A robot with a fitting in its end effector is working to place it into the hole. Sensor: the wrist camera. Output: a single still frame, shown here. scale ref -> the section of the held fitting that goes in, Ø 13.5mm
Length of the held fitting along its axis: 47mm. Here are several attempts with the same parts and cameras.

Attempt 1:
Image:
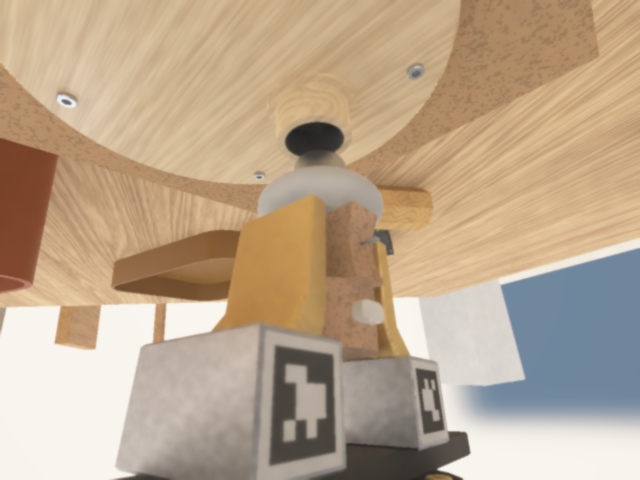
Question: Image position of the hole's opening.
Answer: (314, 141)
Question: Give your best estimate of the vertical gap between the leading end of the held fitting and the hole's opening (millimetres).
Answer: 4.8

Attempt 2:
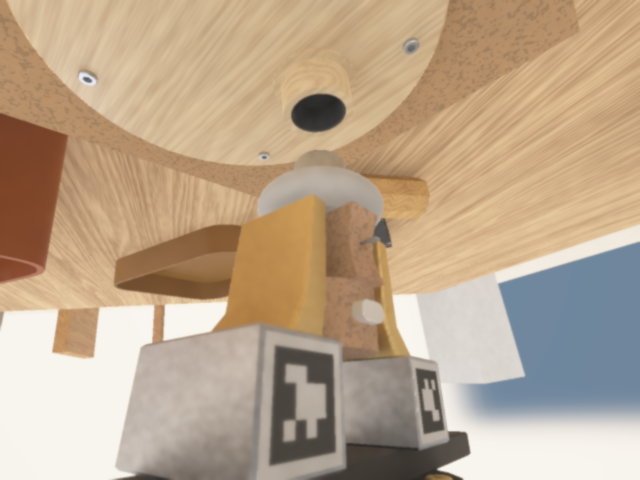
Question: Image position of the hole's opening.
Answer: (318, 114)
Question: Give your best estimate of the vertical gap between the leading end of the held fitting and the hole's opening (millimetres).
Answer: 15.4

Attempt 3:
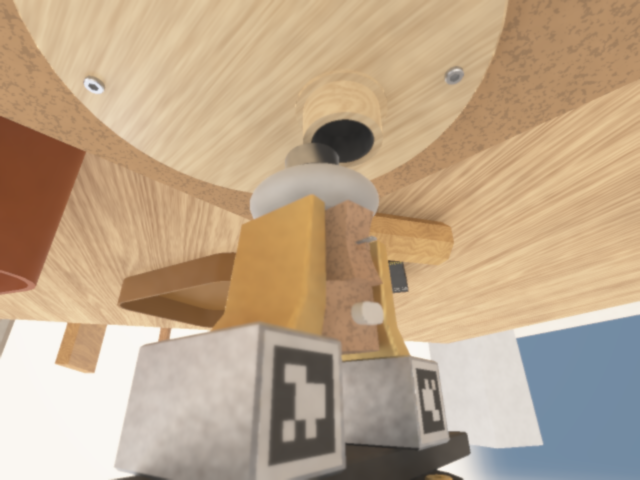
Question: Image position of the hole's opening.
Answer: (342, 143)
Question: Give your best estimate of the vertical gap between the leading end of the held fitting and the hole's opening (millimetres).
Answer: 0.8

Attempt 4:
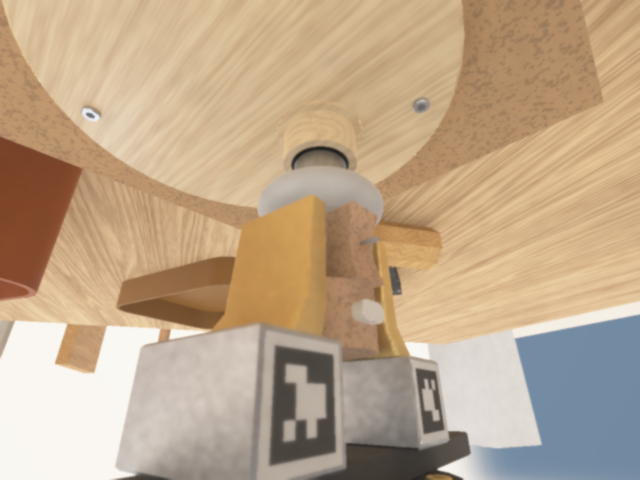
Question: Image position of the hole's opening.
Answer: (320, 165)
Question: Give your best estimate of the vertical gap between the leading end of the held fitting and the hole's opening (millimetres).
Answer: 0.2

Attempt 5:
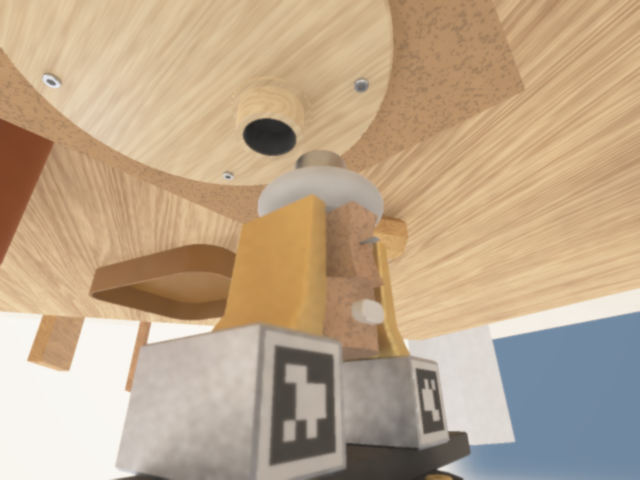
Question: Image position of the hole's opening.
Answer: (269, 138)
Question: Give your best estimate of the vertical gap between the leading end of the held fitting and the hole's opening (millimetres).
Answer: 11.9

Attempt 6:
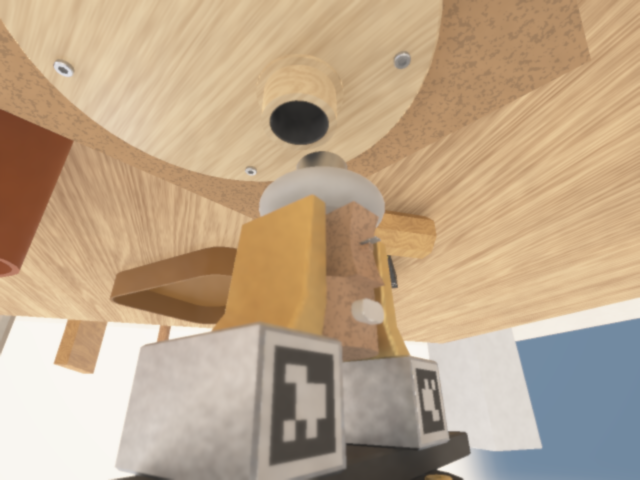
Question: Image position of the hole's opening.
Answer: (299, 124)
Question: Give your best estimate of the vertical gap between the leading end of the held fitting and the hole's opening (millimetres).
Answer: 8.1

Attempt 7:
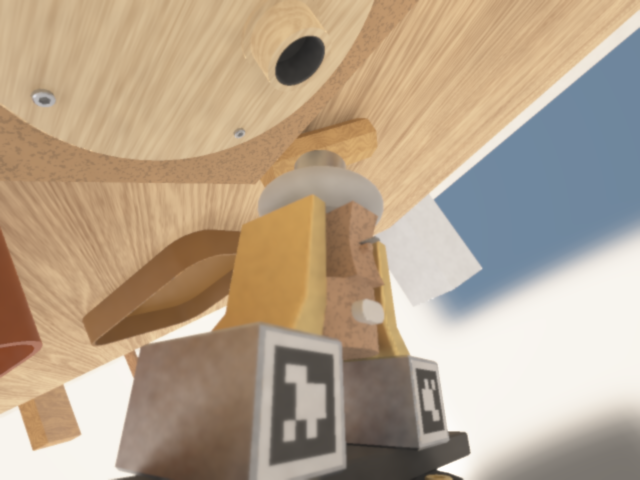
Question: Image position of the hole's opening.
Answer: (300, 62)
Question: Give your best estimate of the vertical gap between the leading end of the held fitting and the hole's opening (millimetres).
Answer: 25.8

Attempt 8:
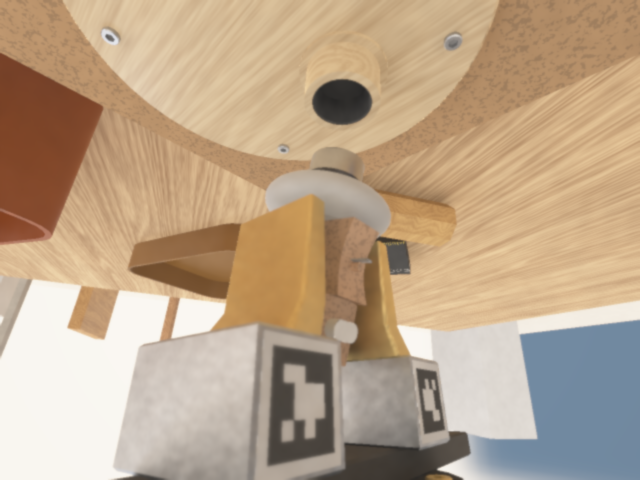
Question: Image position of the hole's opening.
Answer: (341, 103)
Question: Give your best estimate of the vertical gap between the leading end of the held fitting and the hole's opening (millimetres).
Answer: 13.5
